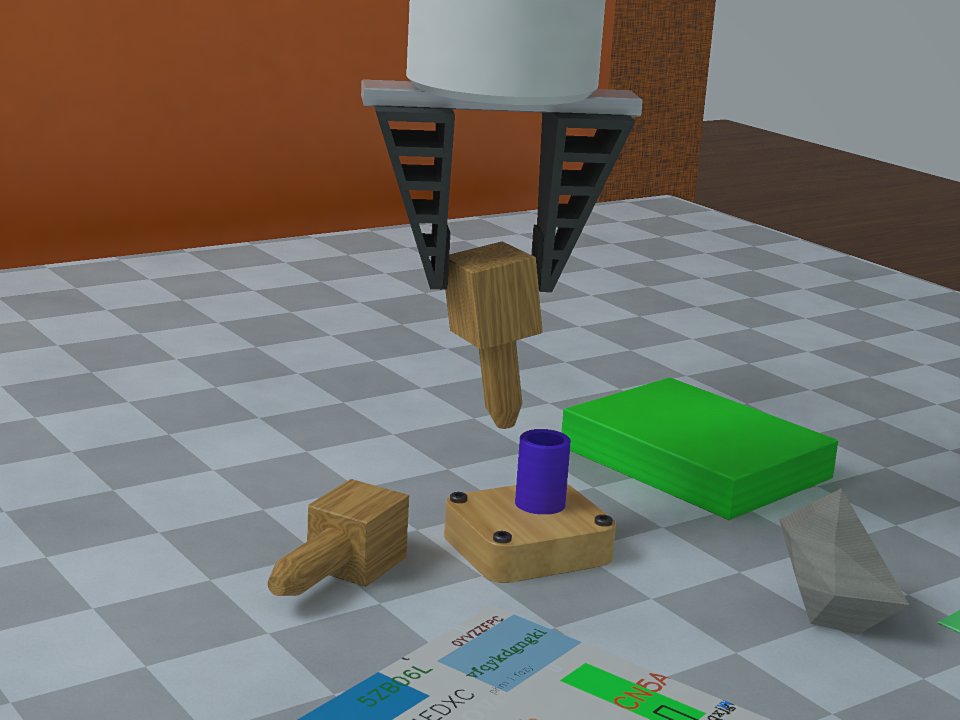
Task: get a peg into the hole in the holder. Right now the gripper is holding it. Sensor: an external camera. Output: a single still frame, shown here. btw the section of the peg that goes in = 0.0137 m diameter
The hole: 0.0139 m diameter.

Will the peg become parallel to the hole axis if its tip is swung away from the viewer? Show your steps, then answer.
If it were straight, the peg would be seen about 69° from end-on
It's seen about 66° from end-on
Its back end leans 69 - 66 = 3° toward the viewer, so its tip points away from the viewer
=> No
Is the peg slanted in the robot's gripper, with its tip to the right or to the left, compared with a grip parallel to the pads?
Right
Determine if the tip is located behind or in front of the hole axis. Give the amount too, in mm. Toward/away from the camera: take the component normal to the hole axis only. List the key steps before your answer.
Tip at (505,424), hole at (545,438)
Gap along the axis ≈ 4.6 mm
Pushed straight in, it lands at (505,436)
Its miss has a component of 1.7 px toward the viewer
Scale that way ≈ 1.02 px/mm
Offset = 1.7 / 1.02 = 1.7 mm
=> 1.7 mm in front
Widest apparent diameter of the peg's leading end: 19 px
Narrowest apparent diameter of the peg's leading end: 8 px
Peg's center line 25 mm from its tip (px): (499,361)
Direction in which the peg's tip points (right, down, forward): [0.10, 0.93, 0.36]
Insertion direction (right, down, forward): [-0.06, 0.94, 0.33]
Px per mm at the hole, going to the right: 2.7
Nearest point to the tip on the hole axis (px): (546,426)
